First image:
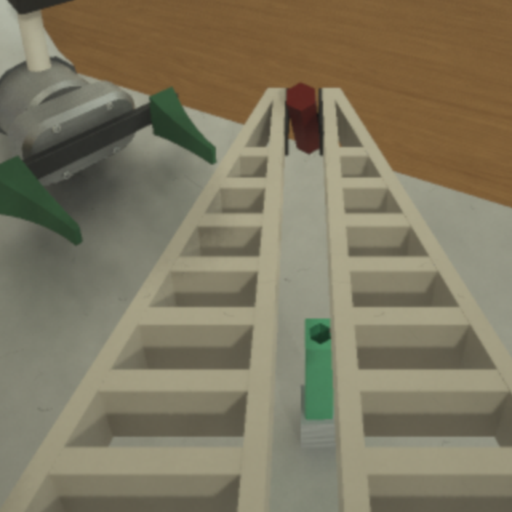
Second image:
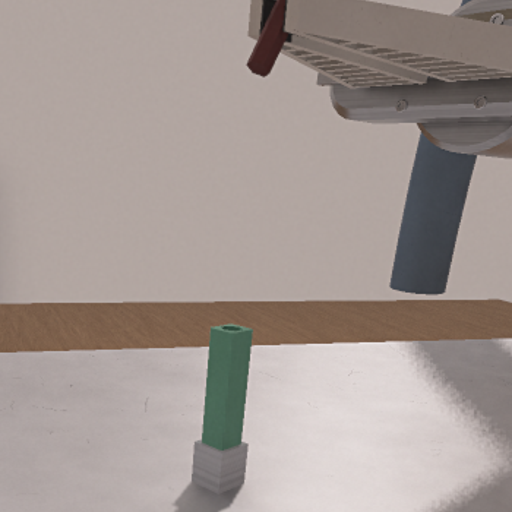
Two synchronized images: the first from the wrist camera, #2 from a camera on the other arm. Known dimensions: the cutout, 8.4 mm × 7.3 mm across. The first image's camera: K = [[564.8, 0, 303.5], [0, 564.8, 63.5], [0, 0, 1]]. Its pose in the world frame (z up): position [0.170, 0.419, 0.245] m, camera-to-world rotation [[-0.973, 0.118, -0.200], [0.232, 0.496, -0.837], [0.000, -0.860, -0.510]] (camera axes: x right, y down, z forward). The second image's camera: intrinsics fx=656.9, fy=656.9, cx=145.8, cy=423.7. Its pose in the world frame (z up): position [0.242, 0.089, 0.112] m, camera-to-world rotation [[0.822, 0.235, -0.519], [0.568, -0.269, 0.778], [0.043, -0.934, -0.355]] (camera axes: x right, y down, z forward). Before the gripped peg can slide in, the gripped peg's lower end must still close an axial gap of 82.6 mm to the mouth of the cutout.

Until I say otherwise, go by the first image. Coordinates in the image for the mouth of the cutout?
[320, 333]
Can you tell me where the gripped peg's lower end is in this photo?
[308, 141]
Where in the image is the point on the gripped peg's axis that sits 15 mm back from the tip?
[304, 118]
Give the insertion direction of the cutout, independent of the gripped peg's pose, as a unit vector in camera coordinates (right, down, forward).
[0.00, 0.86, 0.51]
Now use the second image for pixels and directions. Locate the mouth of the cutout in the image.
[231, 328]
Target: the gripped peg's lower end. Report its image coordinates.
[257, 69]
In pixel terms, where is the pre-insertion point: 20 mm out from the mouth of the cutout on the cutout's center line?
[236, 272]
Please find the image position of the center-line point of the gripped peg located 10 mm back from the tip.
[272, 38]
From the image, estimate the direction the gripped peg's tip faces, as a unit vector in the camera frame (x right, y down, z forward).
[-0.43, 0.90, 0.08]
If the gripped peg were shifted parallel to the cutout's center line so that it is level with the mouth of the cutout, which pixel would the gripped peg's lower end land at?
[233, 332]
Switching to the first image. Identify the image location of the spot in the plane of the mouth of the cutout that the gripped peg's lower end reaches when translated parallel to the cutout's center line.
[307, 323]
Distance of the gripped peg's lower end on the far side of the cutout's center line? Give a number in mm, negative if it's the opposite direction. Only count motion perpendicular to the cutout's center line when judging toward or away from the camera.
+3.8
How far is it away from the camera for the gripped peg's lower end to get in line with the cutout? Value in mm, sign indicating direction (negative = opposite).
-3.8
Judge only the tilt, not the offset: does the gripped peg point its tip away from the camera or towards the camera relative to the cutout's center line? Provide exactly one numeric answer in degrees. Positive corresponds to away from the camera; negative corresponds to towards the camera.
+27
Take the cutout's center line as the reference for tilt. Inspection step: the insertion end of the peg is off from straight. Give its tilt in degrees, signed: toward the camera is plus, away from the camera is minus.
-27°
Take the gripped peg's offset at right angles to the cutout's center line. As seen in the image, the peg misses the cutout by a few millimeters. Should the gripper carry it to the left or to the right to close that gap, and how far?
To the right, 4.5 mm
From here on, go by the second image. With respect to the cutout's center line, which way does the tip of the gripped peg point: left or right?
Left
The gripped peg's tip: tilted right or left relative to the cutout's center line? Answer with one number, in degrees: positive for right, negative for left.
-21
